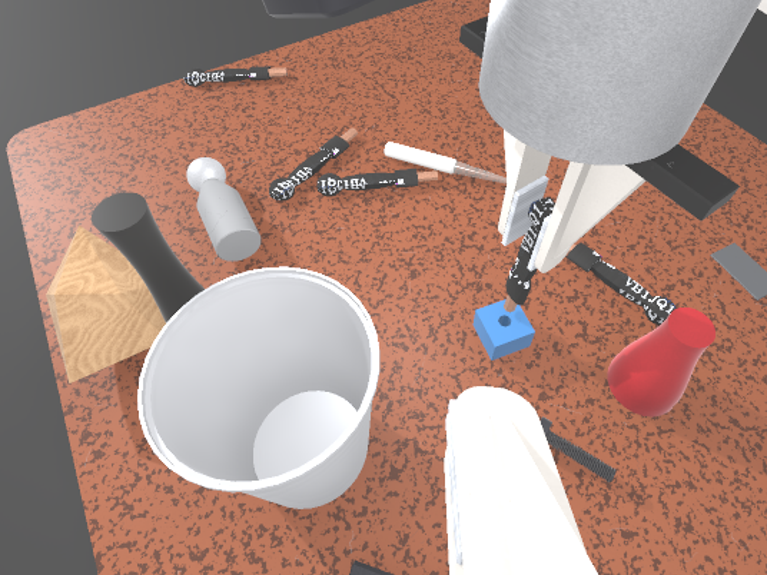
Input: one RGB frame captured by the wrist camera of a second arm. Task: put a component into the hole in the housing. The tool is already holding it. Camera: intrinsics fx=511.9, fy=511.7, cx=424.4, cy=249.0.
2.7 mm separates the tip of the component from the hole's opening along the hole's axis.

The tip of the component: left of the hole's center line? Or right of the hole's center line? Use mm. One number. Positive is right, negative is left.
0.3

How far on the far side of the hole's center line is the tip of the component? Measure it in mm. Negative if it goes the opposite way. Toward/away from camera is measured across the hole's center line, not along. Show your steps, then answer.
Bottom at (509, 307), hole at (505, 320)
Gap along the axis ≈ 2.7 mm
Pushed straight in, it lands at (508, 310)
Its miss has a component of 11.1 px away from the camera
Scale that way ≈ 1.93 px/mm
Offset = 11.1 / 1.93 = 5.8 mm
Final answer: 5.8

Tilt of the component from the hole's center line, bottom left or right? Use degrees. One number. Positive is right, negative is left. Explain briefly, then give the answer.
Bottom at (509, 307)
50 mm back along its center line: (537, 237)
If it were straight, that would be at (528, 238)
The difference has a component of 8.2 px right
At about 2.78 px/mm, that's 8.2 / 2.78 = 2.9 mm
Its rear end leans asin(2.9 / 50) = 3° that way, so its bottom points left
Final answer: -3

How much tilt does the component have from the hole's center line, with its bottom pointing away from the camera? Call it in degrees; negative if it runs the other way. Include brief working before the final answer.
If it were straight, the component would be seen about 32° from end-on
It's seen about 33° from end-on
Its rear end leans 33 - 32 = 1° away from the camera, so its bottom points toward the camera
Final answer: -1

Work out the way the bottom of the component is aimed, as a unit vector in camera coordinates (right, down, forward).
[-0.07, 0.60, 0.80]

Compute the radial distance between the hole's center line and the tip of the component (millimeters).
5.7
